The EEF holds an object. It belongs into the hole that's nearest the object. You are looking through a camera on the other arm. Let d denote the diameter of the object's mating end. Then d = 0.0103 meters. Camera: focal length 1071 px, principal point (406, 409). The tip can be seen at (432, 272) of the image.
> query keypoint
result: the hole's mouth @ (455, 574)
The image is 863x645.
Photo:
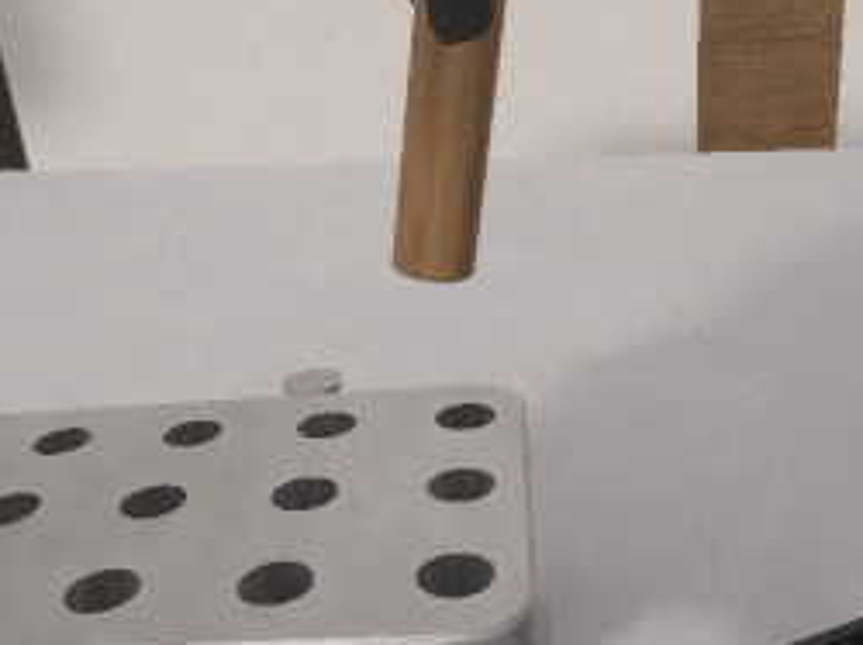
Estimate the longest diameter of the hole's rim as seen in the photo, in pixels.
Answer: 80 px
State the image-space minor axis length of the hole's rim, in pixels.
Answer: 45 px
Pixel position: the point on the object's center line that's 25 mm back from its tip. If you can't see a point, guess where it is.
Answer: (454, 61)
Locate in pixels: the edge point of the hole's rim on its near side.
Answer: (457, 598)
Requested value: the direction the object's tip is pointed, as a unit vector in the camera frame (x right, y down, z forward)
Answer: [-0.09, 0.92, 0.37]
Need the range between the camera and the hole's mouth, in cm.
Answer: 14.3 cm
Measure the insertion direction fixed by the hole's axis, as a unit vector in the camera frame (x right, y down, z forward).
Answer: [0.10, 0.90, 0.42]
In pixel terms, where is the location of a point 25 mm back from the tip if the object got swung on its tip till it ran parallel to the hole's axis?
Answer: (412, 62)
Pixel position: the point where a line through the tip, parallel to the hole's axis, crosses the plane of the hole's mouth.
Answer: (458, 540)
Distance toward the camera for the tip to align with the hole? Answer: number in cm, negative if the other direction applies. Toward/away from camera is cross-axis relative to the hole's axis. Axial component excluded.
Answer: 0.8
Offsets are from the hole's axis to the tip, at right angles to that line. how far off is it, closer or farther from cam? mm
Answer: farther, 8 mm
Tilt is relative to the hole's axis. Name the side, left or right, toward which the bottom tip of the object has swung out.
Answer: left
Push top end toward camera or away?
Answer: toward
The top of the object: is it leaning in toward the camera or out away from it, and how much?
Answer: Out away from the camera, 3 degrees
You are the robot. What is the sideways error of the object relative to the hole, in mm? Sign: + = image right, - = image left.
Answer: +1 mm
